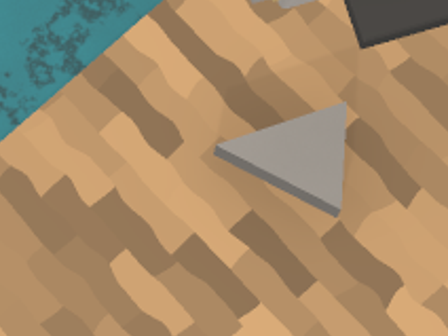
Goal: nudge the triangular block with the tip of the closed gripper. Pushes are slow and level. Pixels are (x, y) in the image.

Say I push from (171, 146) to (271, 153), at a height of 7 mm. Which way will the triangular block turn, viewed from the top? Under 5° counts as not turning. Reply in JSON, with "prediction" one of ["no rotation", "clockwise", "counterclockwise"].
{"prediction": "no rotation"}
